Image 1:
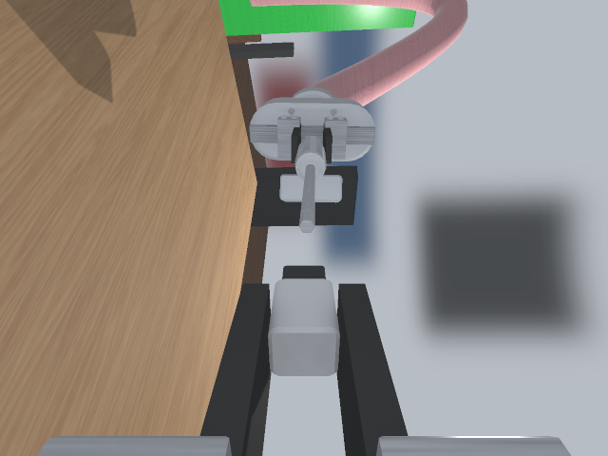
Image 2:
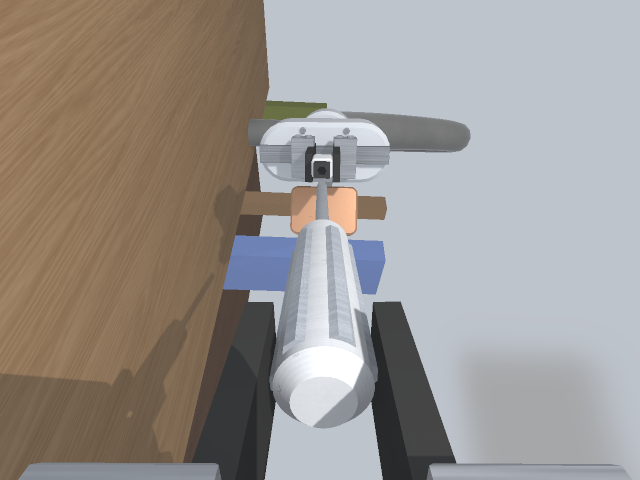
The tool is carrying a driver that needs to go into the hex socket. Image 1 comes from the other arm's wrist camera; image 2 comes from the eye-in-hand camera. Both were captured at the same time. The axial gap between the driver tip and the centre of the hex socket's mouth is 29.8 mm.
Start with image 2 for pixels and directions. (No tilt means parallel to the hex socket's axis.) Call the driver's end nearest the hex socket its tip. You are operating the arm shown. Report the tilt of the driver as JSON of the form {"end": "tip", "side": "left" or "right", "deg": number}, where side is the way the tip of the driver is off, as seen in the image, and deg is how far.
{"end": "tip", "side": "left", "deg": 2}

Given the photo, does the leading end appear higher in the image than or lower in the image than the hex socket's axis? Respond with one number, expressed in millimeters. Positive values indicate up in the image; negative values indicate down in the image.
-1

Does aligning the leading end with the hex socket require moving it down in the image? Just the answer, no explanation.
no

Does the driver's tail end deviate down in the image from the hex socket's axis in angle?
no

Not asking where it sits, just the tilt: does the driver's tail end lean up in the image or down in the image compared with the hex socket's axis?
up

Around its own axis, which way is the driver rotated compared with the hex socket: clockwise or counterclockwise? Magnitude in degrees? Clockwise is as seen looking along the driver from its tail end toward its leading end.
0°
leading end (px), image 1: [307, 226]
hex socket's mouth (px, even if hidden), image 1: [303, 281]
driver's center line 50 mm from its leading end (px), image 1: [309, 184]
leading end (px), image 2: [321, 185]
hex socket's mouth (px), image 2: [321, 171]
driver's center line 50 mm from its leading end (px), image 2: [322, 213]
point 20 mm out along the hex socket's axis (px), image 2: [320, 178]
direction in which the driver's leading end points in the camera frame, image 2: [0.00, -0.37, 0.93]
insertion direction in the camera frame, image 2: [0.03, -0.39, 0.92]
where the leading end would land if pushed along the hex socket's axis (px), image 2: [323, 173]
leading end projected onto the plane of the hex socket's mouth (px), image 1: [307, 277]

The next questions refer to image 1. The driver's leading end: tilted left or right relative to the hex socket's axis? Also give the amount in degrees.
left, 2°

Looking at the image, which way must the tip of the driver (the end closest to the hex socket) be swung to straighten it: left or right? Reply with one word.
right

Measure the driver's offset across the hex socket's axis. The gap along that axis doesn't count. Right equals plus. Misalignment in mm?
1 mm

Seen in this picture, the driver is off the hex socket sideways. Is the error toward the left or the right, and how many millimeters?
Toward the right, 1 mm

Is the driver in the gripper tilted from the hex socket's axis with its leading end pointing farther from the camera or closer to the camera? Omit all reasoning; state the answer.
closer

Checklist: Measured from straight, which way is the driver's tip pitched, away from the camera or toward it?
The tip is pitched 2° toward the camera.
